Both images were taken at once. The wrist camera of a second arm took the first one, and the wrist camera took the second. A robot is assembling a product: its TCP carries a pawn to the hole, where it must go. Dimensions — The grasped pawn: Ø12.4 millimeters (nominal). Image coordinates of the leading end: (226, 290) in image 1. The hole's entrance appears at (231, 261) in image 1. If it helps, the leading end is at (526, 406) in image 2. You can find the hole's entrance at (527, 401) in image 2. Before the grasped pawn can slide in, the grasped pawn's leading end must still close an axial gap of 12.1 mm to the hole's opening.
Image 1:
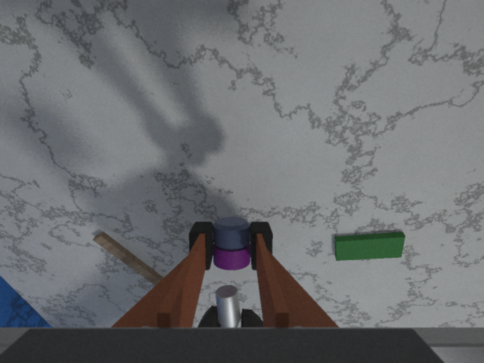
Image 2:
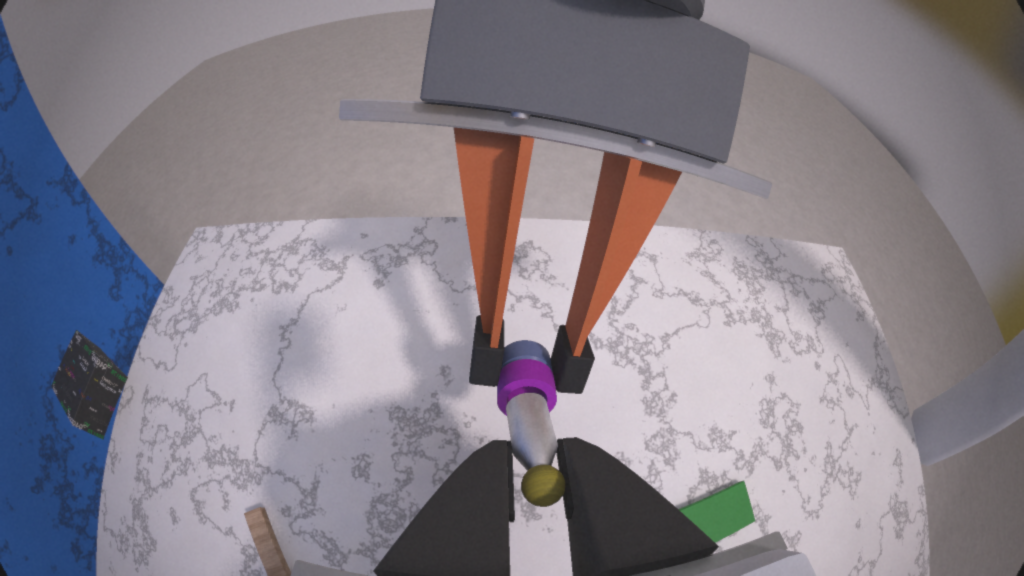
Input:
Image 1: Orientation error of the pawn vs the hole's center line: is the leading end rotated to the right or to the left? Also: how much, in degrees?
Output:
Left, 6°

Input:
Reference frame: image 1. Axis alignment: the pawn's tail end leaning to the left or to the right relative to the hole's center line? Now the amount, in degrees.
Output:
Right, 6°

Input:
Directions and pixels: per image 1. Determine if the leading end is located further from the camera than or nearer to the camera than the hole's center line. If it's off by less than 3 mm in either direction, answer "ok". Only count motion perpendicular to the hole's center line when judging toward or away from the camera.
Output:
Nearer

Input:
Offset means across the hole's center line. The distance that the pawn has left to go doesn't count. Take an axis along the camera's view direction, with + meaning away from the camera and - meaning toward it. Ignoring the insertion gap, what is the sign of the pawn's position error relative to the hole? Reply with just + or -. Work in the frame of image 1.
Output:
-

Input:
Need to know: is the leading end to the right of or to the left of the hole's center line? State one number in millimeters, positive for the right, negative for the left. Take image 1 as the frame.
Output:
-3

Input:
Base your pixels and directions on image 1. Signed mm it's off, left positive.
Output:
3 mm
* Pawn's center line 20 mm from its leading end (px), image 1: (230, 323)
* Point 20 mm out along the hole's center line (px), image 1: (231, 293)
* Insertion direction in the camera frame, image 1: [0.00, -0.99, -0.16]
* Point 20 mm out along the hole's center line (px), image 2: (530, 446)
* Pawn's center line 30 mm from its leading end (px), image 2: (544, 490)
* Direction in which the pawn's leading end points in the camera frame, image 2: [-0.12, -0.46, 0.88]
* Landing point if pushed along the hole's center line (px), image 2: (524, 379)
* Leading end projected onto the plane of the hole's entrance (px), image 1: (226, 269)

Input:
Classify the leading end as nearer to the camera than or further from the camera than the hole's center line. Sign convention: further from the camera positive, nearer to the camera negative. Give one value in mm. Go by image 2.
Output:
-10
